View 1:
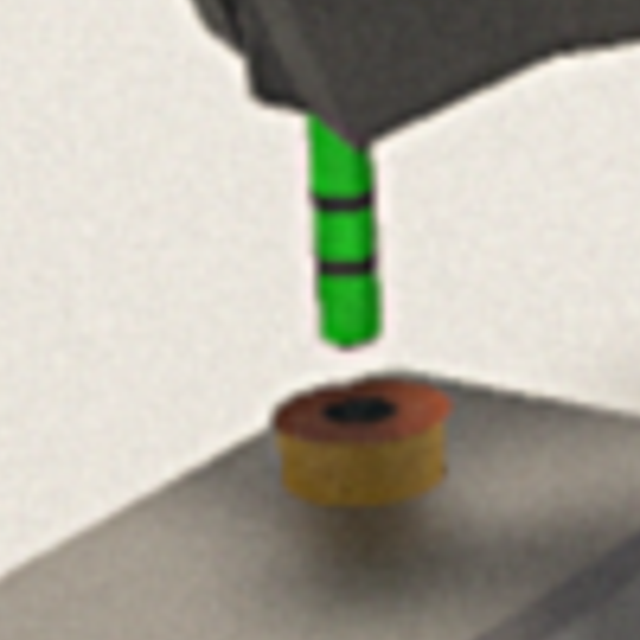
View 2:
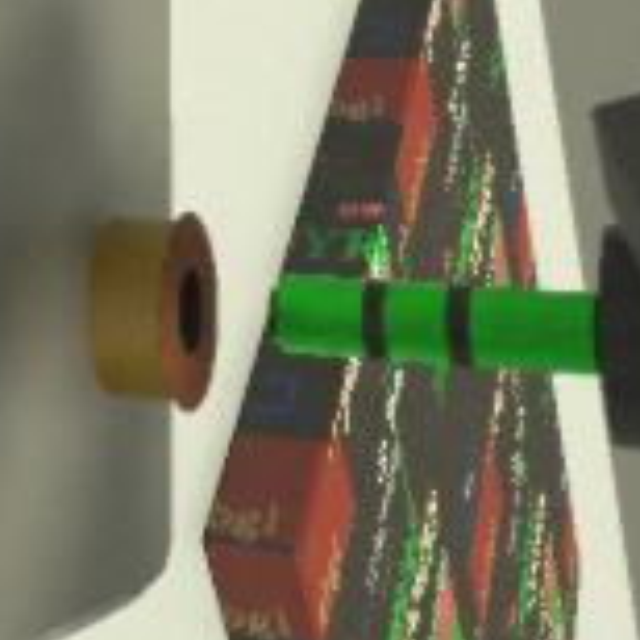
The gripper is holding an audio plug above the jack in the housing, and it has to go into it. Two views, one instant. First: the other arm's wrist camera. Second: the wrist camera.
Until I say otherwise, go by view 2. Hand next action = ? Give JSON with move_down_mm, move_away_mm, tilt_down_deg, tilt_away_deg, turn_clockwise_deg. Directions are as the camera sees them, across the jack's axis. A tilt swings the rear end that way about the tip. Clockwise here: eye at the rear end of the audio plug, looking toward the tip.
{"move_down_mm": 0.2, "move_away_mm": -0.1, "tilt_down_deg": 0, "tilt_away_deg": 0, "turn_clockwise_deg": 0}
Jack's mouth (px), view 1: [360, 411]
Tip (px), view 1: [351, 342]
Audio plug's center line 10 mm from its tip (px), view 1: [341, 160]
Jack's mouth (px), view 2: [189, 311]
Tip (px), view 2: [274, 312]
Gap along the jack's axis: 3.9 mm
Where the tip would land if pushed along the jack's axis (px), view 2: [190, 306]
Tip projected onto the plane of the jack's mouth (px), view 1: [355, 412]
